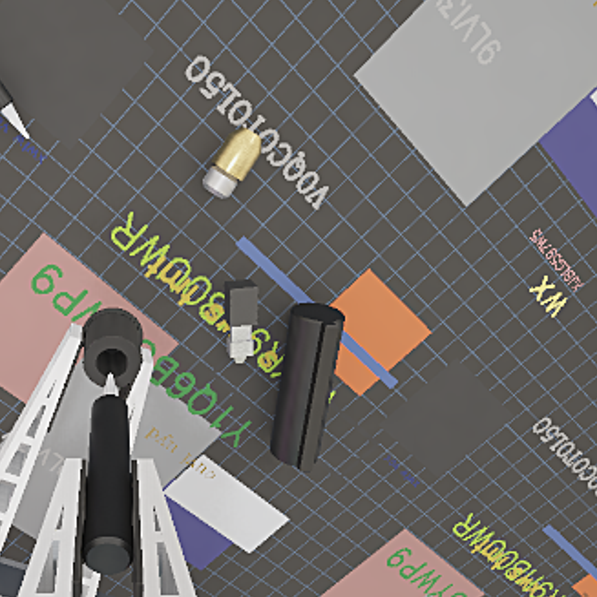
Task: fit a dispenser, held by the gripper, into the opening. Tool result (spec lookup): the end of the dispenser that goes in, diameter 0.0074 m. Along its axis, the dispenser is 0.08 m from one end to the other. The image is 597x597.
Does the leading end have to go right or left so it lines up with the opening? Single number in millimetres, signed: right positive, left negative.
0
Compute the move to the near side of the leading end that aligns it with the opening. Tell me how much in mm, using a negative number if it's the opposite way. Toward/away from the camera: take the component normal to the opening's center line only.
4
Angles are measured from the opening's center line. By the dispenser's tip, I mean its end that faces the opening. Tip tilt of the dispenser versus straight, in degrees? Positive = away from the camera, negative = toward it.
-4°
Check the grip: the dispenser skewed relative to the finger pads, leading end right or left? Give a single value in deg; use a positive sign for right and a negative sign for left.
0
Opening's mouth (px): [112, 363]
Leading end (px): [110, 375]
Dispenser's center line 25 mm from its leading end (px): [109, 417]
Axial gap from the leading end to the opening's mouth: 2 mm
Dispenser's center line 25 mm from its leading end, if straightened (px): [109, 413]
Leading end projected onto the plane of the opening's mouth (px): [110, 372]
